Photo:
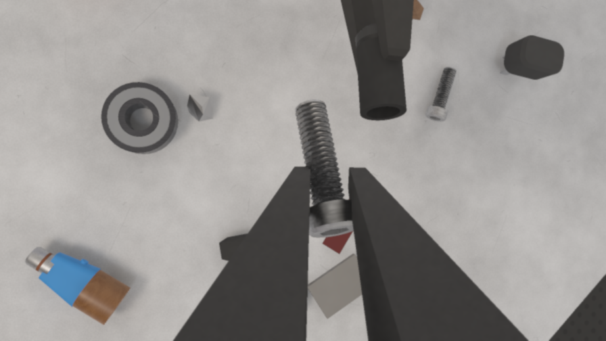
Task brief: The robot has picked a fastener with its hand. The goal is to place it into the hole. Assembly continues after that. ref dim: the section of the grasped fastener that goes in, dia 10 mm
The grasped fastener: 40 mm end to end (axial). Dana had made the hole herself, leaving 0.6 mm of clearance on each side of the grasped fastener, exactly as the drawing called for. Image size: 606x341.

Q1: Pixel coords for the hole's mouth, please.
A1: (383, 112)
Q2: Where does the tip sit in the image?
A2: (310, 106)
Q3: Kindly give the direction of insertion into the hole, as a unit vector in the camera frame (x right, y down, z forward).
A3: [-0.03, -0.97, 0.24]
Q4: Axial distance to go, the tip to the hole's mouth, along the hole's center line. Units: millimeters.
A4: 2 mm
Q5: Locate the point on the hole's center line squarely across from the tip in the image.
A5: (383, 117)
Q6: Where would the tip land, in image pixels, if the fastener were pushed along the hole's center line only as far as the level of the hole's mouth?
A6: (309, 101)
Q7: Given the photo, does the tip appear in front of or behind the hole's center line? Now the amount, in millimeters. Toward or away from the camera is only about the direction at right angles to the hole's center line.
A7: In front, 14 mm
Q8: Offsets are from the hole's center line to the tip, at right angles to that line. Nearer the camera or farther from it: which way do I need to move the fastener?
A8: Farther from it.
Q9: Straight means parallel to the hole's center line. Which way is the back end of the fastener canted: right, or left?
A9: It's canted right.
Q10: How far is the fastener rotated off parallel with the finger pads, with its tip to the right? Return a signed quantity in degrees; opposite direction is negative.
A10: -11
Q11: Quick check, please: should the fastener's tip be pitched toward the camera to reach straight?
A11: Yes
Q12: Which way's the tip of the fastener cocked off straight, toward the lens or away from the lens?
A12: Away
